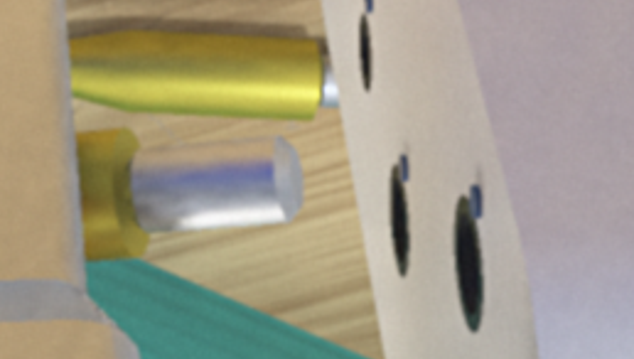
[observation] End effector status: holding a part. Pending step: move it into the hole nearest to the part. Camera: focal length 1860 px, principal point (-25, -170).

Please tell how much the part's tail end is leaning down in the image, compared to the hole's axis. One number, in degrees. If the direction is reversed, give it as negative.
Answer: 3
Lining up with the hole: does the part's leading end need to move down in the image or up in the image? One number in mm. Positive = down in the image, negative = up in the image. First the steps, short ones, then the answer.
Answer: Tip at (296, 177), hole at (468, 263)
Gap along the axis ≈ 9.9 mm
Pushed straight in, it lands at (453, 173)
Its miss has a component of 90.9 px up in the image
Scale that way ≈ 16.37 px/mm
Offset = 90.9 / 16.37 = 5.6 mm
Answer: 5.6
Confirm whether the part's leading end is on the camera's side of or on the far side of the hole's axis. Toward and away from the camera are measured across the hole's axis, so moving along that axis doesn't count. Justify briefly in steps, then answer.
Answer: Tip at (296, 177), hole at (468, 263)
Gap along the axis ≈ 9.9 mm
Pushed straight in, it lands at (453, 173)
Its miss has a component of 8.3 px away from the camera
Scale that way ≈ 3.2 px/mm
Offset = 8.3 / 3.2 = 2.6 mm
Answer: far side
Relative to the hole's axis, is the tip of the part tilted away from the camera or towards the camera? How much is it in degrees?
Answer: 19 degrees towards
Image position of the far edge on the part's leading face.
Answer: (303, 177)
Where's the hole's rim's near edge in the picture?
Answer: (479, 264)
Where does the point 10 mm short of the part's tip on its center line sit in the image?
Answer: (146, 190)
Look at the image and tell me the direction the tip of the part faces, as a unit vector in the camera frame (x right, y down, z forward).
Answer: [0.93, -0.15, -0.35]
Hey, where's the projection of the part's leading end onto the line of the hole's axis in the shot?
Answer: (306, 267)
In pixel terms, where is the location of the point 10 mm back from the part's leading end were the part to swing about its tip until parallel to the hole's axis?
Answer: (139, 181)
